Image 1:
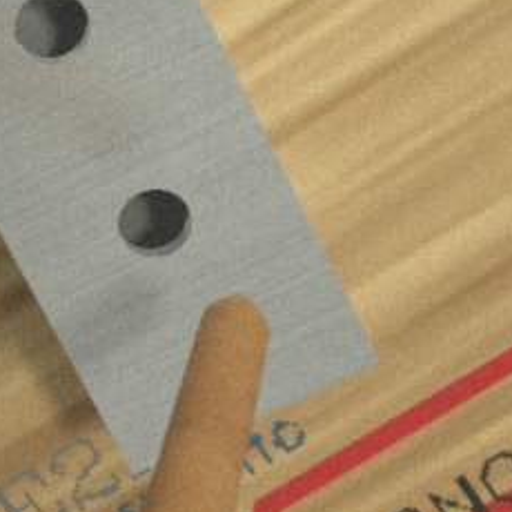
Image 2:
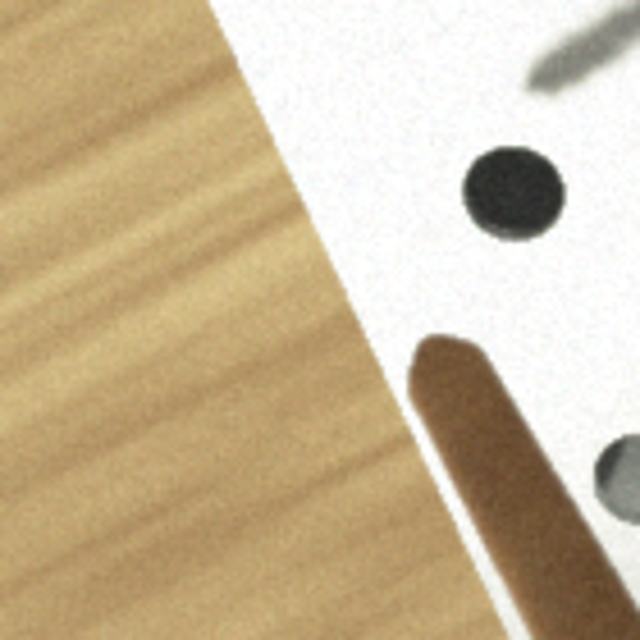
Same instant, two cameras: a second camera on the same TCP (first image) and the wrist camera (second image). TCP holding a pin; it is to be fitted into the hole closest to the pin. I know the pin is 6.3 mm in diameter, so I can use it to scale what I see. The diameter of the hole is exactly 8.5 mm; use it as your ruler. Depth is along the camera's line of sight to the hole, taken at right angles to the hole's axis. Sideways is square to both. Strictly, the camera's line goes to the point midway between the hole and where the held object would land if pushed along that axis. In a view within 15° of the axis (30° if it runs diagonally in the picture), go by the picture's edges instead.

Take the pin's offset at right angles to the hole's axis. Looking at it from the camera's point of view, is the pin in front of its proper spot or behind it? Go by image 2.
behind
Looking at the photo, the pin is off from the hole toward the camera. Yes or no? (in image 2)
No
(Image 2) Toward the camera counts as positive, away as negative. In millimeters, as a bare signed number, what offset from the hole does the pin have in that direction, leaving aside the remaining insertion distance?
-2.2
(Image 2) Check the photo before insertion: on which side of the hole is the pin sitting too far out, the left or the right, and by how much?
The left, 2.5 mm
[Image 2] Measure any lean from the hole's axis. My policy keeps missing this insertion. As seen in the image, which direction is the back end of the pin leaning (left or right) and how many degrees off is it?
Right, 22 degrees
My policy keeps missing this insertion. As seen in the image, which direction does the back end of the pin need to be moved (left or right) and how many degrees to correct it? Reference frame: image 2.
Left, 22 degrees
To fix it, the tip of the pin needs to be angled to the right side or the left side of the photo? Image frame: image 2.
It needs to be angled to the right side.
